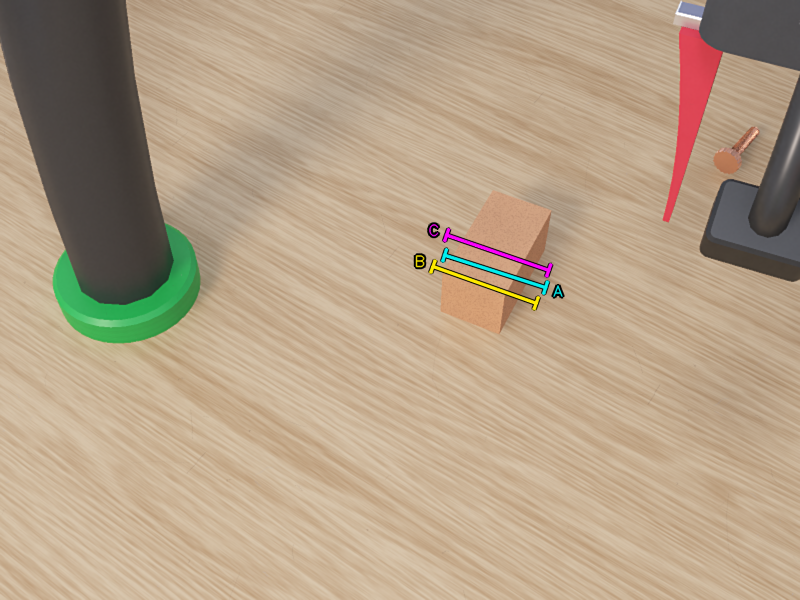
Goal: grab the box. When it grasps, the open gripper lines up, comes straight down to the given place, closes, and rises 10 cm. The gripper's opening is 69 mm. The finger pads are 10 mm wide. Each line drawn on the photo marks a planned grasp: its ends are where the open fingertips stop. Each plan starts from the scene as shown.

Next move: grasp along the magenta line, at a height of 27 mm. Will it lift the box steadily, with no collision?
Yes.

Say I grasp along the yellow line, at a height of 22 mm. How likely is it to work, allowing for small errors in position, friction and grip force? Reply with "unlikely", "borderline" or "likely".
likely
